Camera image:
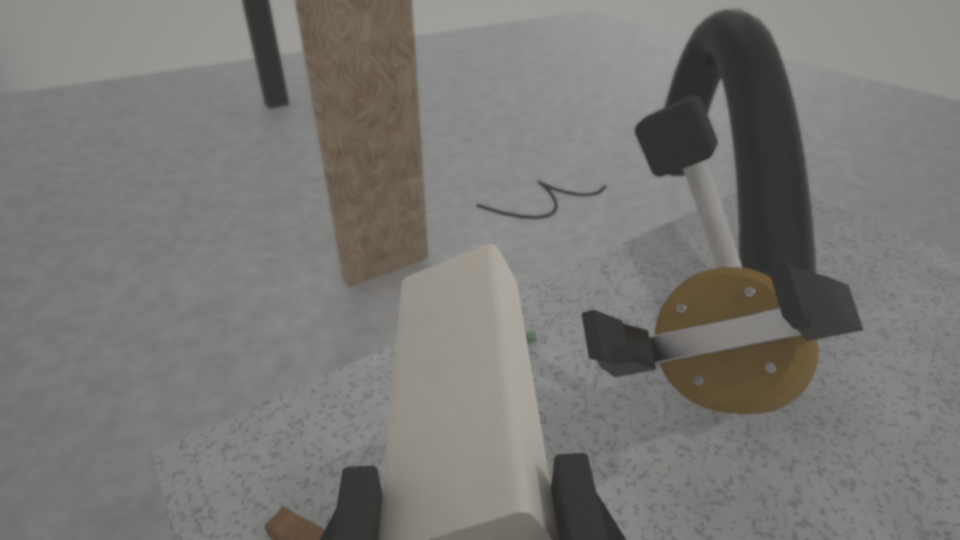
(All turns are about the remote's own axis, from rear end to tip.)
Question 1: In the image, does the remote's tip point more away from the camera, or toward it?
Away
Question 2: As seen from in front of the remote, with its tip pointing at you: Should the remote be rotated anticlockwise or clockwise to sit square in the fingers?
Anticlockwise
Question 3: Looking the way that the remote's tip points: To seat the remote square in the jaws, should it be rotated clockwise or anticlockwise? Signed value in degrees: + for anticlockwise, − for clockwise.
-24.2
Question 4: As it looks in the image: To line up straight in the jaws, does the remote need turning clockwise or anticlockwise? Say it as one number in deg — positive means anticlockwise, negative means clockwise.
-24.2
